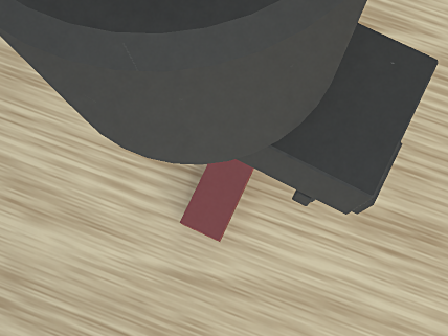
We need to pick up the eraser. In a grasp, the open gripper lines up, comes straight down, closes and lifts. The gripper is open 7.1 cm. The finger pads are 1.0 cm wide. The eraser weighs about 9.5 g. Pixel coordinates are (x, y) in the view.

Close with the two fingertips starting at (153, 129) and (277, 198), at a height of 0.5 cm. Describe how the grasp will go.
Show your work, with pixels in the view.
Way in: clear.
The fingers overlap it by 0.6 cm from their tips.
Width at the pads: 2.1 cm
Once gripped, the pads press on it about 5° from head-on.
Weight: about 9.5 g
Center of mass: (222, 184), 0.7 cm horizontally from the middle of where it's gripped
The pads can hold that.
Answer: It's held firmly, and lifts cleanly.
